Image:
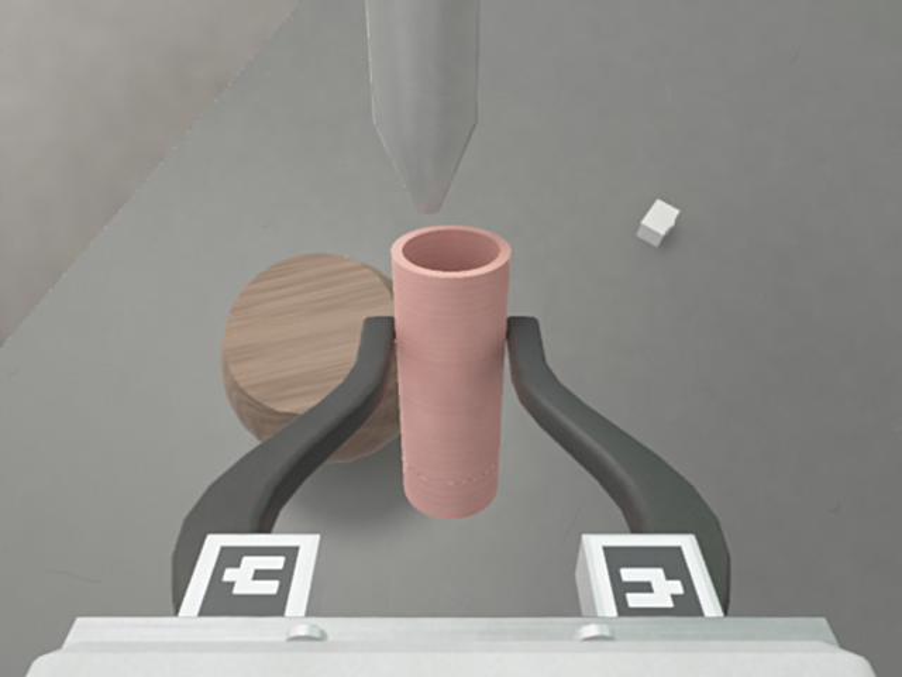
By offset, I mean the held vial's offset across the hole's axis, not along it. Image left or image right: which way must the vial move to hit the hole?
Image right

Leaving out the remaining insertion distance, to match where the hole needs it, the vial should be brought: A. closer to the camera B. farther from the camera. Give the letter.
A
